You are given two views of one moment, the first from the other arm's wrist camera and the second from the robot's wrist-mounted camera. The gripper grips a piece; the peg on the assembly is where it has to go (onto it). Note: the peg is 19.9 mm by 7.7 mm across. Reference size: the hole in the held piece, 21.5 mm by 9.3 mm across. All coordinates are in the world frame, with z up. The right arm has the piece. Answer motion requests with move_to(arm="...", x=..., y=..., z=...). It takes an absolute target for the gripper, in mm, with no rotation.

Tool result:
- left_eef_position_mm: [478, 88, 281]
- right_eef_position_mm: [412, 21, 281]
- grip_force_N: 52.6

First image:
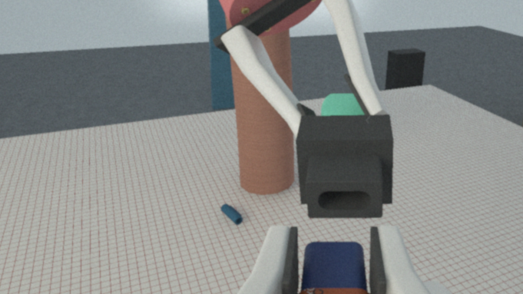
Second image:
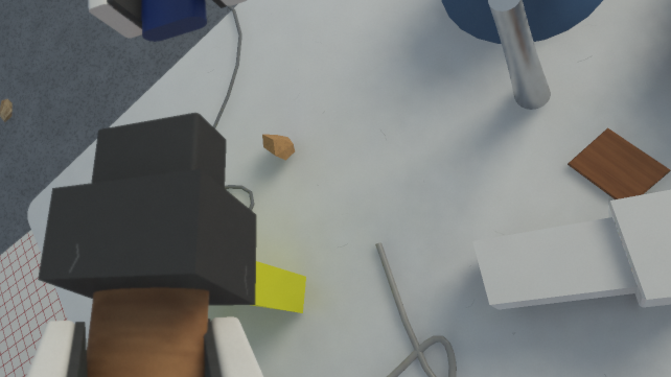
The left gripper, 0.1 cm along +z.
move_to(arm="left", x=478, y=88, z=282)

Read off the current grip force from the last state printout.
52.6 N
